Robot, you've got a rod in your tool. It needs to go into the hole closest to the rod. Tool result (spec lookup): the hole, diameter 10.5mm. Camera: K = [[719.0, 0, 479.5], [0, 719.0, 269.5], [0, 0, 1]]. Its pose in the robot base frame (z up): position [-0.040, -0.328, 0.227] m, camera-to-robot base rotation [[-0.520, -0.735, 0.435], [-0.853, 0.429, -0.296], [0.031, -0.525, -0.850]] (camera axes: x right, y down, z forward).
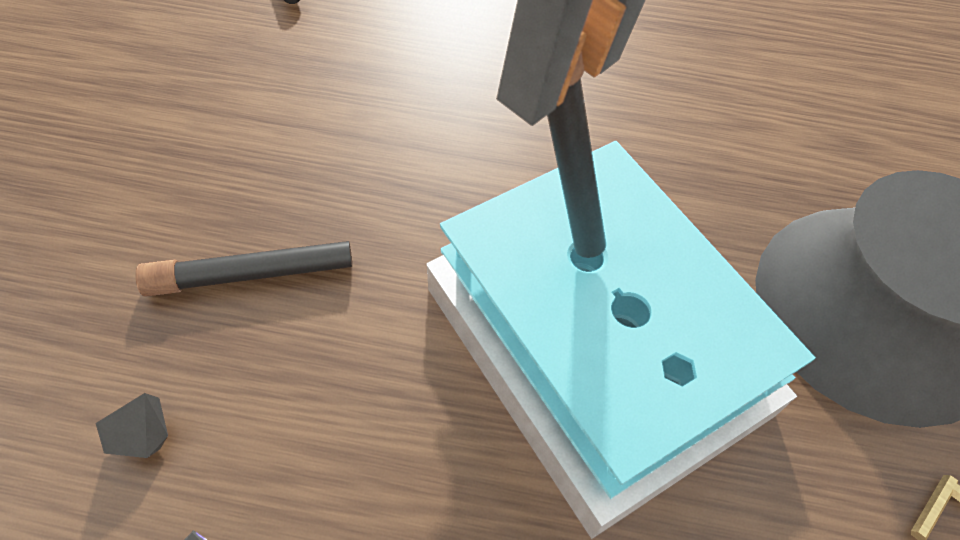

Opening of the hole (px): (587, 255)
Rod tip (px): (590, 245)
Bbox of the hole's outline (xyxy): [570, 241, 604, 270]
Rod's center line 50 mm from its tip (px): (566, 111)
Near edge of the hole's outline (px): (583, 269)
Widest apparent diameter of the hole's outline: 35 px
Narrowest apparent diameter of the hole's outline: 28 px
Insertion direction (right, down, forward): [-0.03, 0.53, 0.85]
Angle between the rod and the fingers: 24°
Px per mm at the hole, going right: 3.3
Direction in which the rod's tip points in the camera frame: [0.23, 0.64, 0.73]

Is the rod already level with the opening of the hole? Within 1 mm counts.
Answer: No
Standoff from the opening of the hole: 5.4 mm
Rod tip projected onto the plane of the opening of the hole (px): (587, 255)

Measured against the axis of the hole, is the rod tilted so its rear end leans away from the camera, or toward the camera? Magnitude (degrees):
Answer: Away, 5°

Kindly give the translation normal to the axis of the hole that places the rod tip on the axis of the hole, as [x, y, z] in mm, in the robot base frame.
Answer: [-0.1, 0.0, 0.0]

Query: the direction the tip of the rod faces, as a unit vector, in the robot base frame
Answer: [-0.28, -0.14, -0.95]

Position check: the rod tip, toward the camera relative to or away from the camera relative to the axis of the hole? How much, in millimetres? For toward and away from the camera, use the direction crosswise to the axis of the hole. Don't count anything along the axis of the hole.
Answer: 0.0 mm

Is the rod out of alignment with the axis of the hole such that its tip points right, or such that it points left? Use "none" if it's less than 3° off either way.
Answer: Right

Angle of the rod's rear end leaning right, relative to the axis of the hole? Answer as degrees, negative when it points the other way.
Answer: -17
